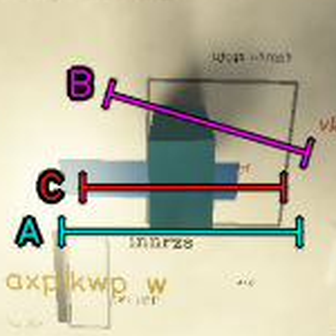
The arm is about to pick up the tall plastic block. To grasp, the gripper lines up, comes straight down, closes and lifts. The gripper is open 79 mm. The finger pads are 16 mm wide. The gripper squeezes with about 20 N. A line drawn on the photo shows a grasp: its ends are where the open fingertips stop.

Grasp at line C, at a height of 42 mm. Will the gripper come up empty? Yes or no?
No
